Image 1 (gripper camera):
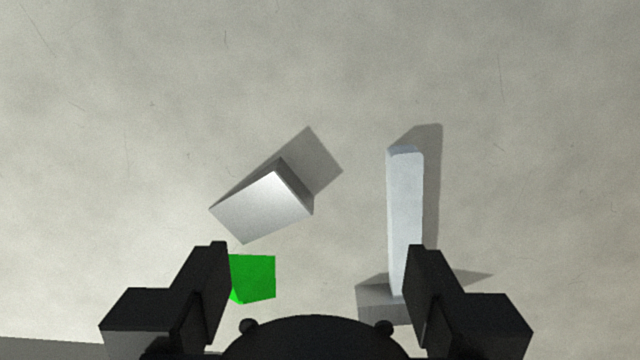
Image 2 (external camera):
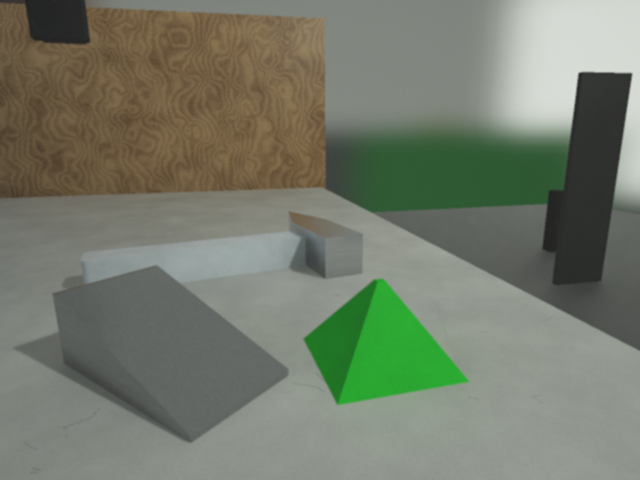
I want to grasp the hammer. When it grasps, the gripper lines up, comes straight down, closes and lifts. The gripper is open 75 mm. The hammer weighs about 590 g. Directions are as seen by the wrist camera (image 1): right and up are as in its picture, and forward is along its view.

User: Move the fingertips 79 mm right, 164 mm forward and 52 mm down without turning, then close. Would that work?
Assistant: Yes.
